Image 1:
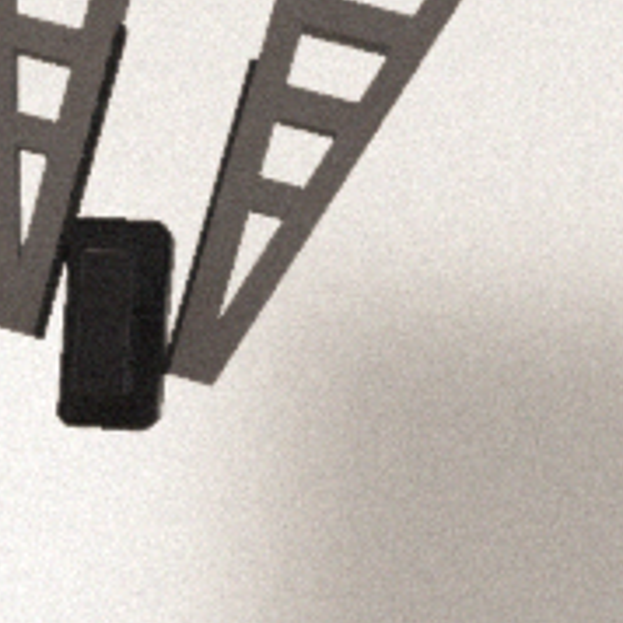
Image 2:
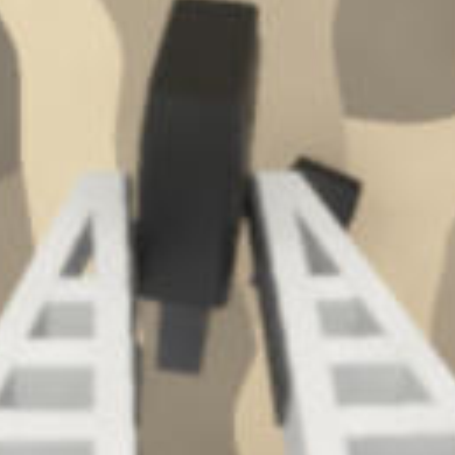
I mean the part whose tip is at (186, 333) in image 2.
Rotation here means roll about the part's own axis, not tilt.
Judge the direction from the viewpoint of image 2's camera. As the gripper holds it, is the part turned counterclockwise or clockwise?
clockwise
